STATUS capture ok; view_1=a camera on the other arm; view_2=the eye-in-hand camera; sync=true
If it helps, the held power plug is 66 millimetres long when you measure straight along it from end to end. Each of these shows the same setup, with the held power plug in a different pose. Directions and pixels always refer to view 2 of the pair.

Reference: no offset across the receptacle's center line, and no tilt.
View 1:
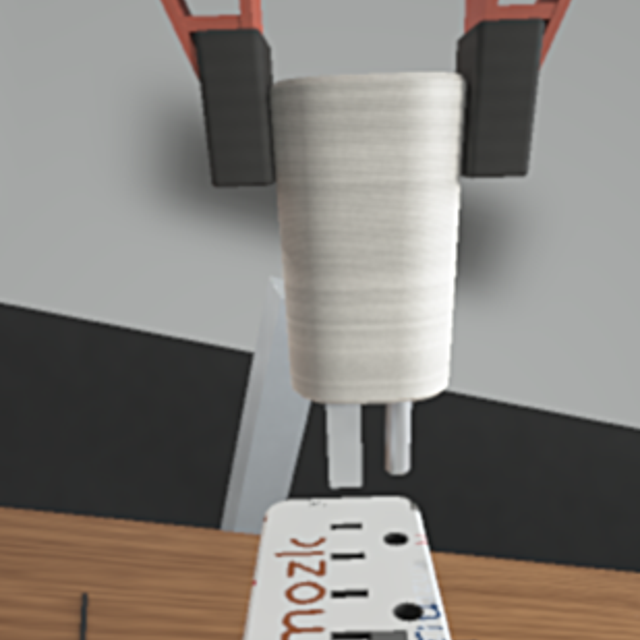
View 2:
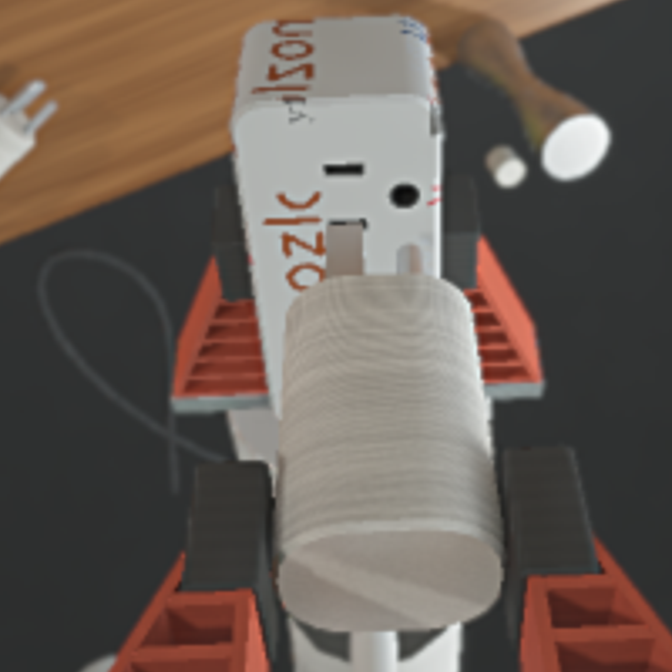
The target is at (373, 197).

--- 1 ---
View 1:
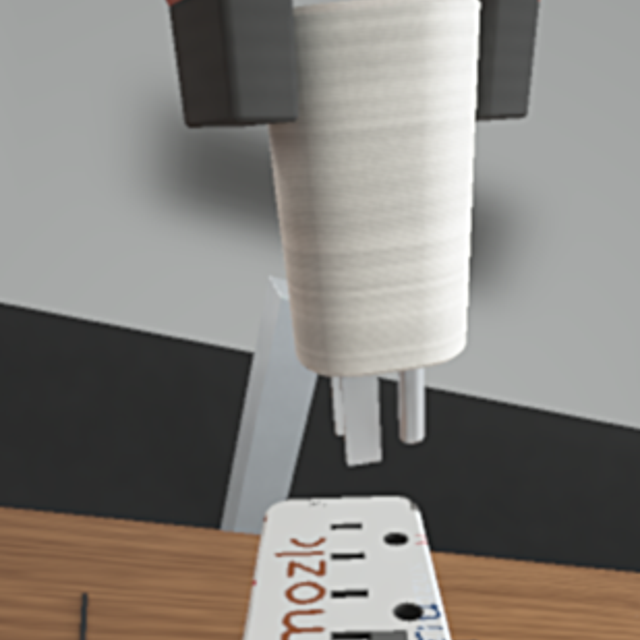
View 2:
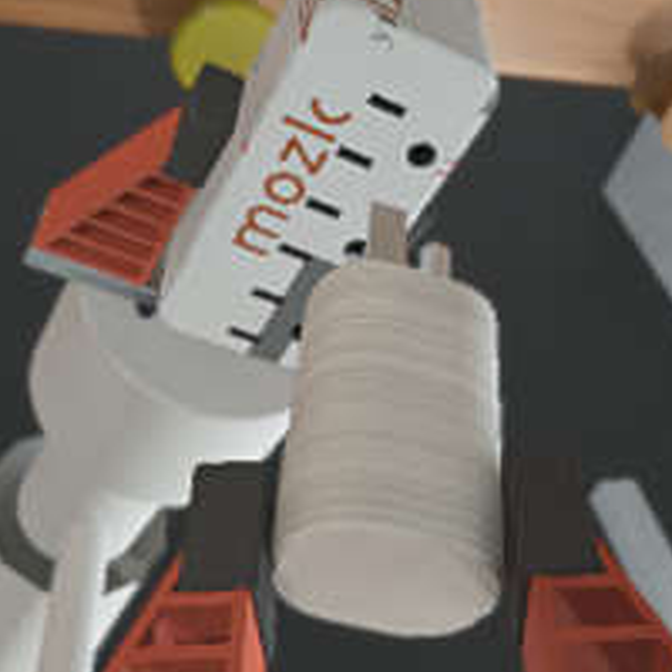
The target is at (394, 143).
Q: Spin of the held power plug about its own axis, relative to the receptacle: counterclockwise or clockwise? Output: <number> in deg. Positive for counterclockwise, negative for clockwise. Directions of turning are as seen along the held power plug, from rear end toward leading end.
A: 9

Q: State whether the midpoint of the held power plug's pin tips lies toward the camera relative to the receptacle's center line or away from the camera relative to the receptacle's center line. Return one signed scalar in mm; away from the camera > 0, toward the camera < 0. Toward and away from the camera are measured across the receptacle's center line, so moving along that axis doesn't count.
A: 4.3

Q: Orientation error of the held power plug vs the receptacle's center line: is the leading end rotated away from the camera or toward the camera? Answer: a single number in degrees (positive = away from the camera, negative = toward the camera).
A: -2

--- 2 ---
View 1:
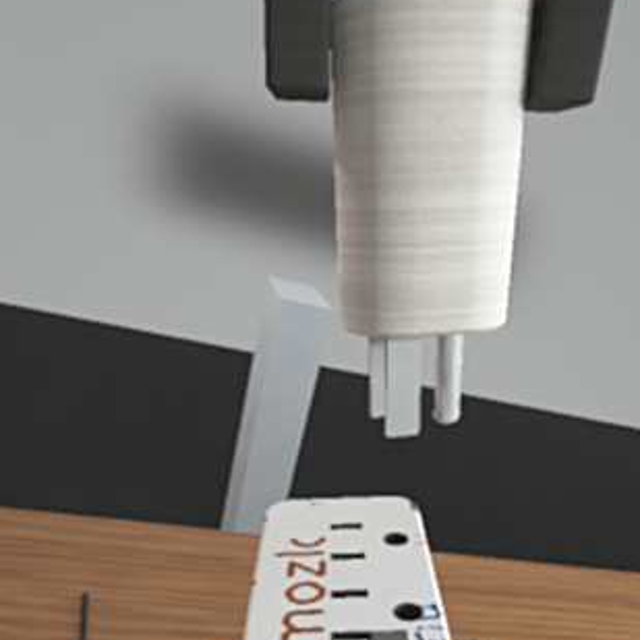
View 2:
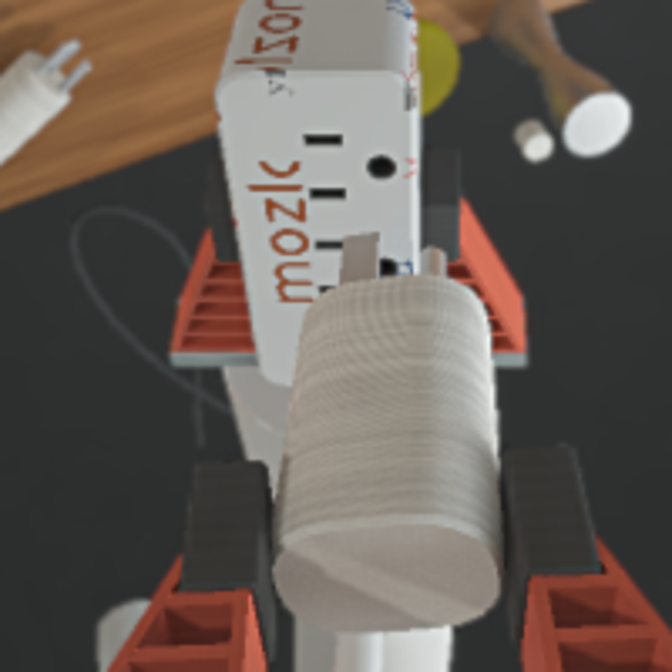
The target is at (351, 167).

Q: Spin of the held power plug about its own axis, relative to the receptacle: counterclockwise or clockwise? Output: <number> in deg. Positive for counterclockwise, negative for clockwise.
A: 10

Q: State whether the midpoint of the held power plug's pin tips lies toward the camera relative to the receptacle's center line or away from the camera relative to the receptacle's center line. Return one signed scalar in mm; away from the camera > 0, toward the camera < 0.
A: -0.6

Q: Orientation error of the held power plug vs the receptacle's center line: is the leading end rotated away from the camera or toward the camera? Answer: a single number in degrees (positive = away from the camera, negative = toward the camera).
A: 3

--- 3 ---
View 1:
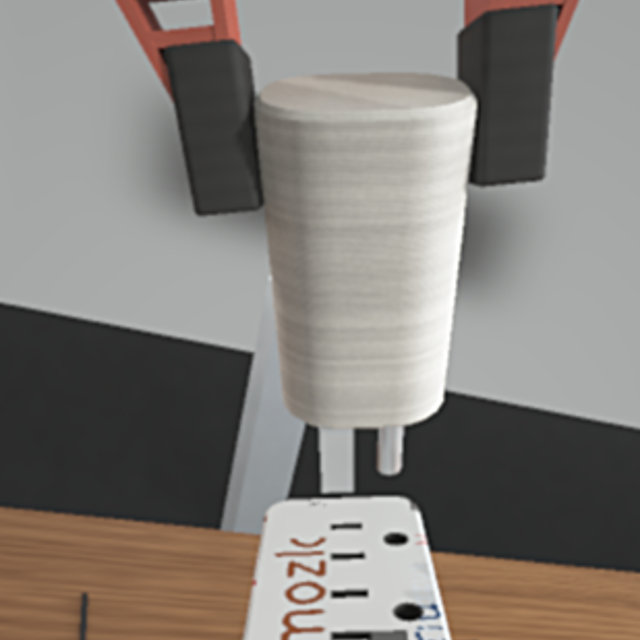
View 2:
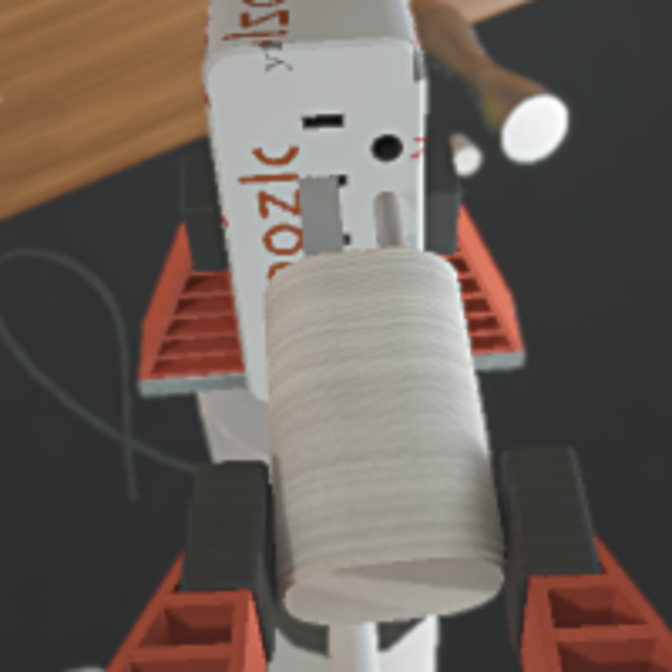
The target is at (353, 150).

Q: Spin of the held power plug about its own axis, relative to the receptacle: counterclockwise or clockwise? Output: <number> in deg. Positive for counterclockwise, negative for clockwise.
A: 1

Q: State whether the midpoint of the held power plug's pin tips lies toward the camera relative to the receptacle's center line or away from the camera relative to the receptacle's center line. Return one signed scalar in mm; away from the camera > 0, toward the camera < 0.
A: -1.1

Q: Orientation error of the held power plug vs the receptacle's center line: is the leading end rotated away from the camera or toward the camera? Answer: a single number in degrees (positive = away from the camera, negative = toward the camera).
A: -14
